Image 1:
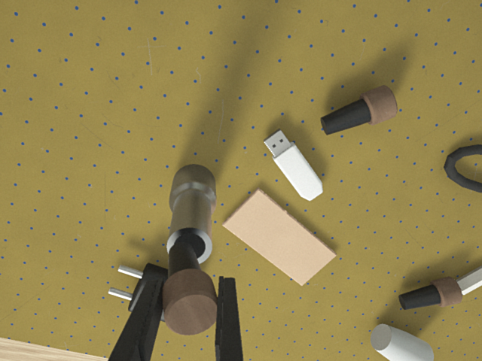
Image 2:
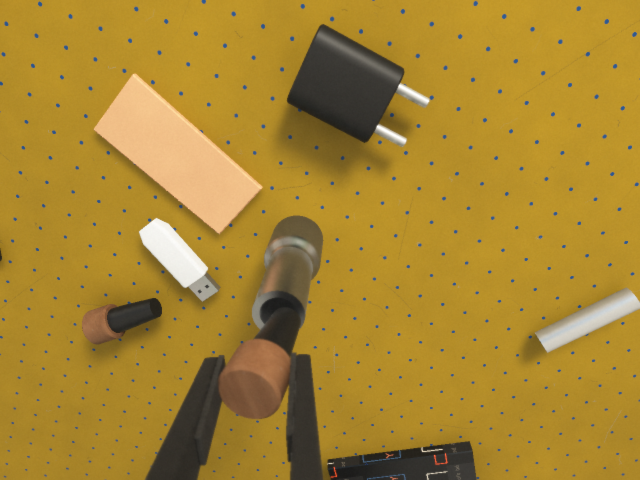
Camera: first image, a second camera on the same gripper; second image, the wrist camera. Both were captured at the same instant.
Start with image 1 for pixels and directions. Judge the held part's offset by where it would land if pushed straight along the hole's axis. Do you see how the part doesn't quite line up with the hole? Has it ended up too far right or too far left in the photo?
It's ended up too far left.
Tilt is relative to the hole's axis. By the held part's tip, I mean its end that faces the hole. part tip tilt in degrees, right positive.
-9
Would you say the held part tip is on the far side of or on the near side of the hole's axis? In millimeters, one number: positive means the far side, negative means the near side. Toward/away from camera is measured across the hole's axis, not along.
+0.6
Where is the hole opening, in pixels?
(189, 247)
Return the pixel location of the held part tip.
(181, 252)
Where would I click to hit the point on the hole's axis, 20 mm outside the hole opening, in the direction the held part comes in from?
(187, 274)
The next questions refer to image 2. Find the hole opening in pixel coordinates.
(278, 314)
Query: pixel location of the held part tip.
(286, 320)
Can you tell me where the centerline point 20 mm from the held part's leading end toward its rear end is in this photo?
(269, 353)
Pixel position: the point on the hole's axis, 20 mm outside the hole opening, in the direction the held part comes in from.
(270, 346)
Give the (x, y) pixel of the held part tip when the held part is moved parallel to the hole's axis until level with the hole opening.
(287, 314)
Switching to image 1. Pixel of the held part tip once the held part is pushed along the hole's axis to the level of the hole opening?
(181, 247)
